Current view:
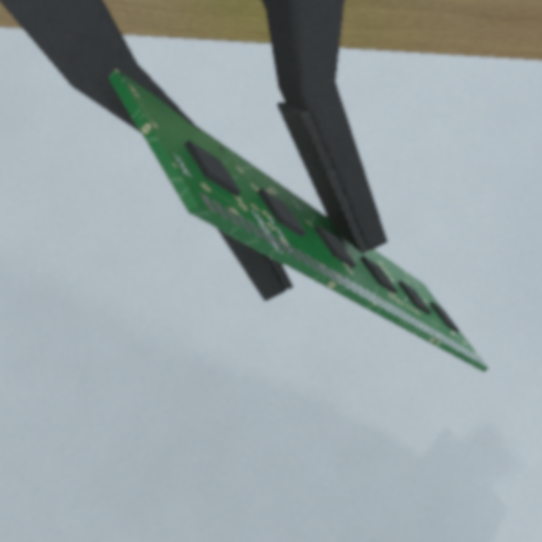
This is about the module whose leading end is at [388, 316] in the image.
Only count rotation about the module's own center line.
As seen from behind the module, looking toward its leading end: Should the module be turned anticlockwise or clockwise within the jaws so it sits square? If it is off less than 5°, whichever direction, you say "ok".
anticlockwise
